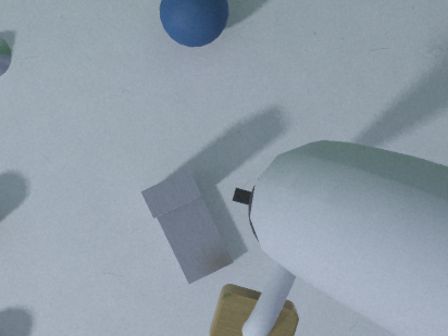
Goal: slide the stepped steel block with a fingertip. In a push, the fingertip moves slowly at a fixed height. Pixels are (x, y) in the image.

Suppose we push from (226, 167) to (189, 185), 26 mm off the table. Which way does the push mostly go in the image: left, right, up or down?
left

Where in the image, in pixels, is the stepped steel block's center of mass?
(179, 209)

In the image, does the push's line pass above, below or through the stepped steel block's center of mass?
Above it

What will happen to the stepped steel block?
It slides, and turns counterclockwise by about 15° (seen from above).
